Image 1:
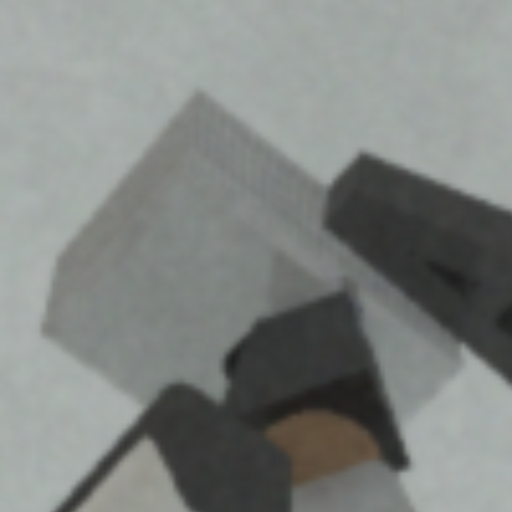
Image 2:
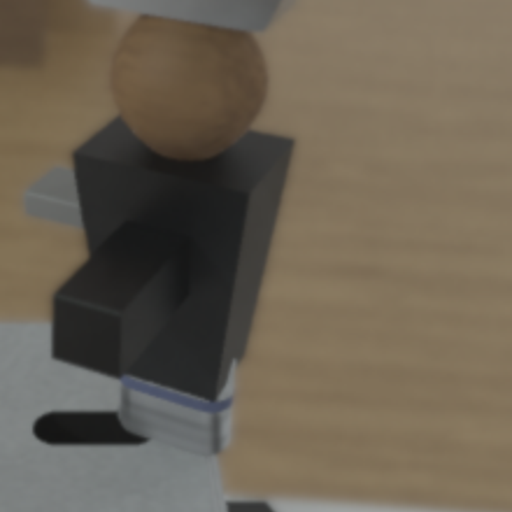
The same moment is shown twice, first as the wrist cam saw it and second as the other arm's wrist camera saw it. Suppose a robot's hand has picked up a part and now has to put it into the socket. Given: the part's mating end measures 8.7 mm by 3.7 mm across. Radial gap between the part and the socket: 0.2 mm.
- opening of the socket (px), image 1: (264, 347)
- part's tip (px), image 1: (312, 304)
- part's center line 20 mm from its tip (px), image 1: (313, 425)
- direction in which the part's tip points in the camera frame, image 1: [0.02, -0.60, 0.80]
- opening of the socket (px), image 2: (94, 428)
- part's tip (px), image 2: (173, 430)
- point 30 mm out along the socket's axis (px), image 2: (96, 47)
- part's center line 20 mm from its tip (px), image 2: (183, 186)
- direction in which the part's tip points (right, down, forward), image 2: [-0.01, 0.94, 0.34]
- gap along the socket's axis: 0.2 mm
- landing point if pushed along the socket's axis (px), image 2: (173, 432)
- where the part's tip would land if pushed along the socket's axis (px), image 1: (312, 303)

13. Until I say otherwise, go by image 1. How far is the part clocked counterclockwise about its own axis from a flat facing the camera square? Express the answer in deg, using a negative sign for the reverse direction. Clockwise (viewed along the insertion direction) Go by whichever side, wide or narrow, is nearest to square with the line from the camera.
22

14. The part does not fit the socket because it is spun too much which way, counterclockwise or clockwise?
clockwise

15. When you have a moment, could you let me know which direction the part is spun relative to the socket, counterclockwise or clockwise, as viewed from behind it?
Clockwise

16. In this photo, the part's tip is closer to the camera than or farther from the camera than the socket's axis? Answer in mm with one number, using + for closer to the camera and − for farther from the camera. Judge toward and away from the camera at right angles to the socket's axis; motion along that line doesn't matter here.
4.3

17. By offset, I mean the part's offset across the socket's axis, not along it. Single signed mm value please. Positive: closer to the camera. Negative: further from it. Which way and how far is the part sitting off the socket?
4.3

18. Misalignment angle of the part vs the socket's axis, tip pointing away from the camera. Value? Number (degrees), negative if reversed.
0

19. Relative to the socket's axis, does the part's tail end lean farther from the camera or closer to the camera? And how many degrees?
0°

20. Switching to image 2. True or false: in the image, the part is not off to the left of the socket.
True

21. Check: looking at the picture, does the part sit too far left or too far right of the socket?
Too far right
